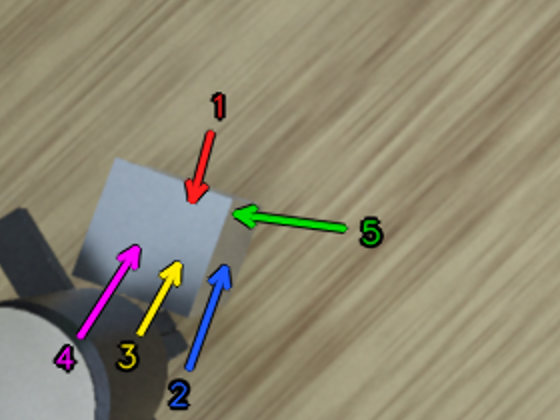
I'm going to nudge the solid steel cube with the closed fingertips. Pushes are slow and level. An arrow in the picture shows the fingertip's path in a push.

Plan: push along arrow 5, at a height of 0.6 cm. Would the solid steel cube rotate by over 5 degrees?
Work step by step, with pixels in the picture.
The push goes from (343, 228) to (237, 214).
In the picture, it goes mostly left.
The center of mass is at (176, 237). Projected to the push's height, it's at (192, 237).
The push's line passes above the center of mass.
Pushing left, above the center of mass, turns it counterclockwise.
Answer: Yes.
